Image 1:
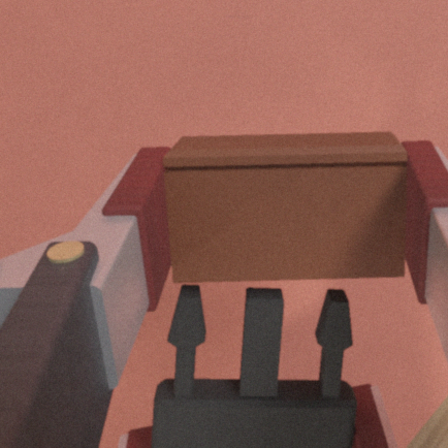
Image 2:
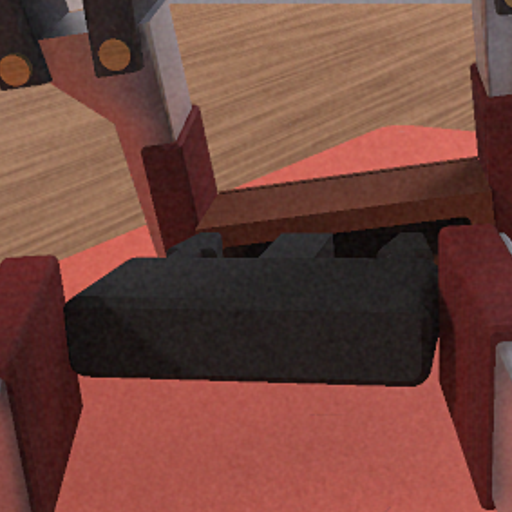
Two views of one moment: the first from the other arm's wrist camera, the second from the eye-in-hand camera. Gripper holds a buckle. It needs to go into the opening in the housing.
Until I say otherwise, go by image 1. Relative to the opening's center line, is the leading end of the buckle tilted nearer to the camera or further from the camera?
Further

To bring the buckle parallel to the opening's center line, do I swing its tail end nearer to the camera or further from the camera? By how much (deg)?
4 deg further

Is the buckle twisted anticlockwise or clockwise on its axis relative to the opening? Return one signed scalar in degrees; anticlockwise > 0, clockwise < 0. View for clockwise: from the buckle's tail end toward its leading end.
-6

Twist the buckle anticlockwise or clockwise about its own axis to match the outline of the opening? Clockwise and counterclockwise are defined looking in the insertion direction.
Anticlockwise

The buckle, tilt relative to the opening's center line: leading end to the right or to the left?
Right

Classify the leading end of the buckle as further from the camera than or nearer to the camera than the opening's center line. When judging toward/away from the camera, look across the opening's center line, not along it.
Nearer

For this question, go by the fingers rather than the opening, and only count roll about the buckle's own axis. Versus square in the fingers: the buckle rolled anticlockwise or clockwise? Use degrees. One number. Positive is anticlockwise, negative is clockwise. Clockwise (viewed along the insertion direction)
-1
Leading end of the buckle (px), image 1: [264, 293]
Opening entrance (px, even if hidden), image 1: [289, 264]
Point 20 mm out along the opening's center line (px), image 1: [292, 352]
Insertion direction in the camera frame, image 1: [-0.02, -0.97, -0.23]
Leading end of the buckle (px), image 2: [309, 254]
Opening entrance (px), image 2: [346, 254]
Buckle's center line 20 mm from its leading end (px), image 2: [280, 290]
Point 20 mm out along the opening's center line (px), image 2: [341, 298]
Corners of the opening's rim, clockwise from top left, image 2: [220, 247], [470, 215], [475, 261], [228, 291]
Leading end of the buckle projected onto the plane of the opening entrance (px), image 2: [311, 244]
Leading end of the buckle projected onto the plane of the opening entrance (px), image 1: [264, 270]

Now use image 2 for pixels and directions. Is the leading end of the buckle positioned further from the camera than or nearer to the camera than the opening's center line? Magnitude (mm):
0.6 mm nearer
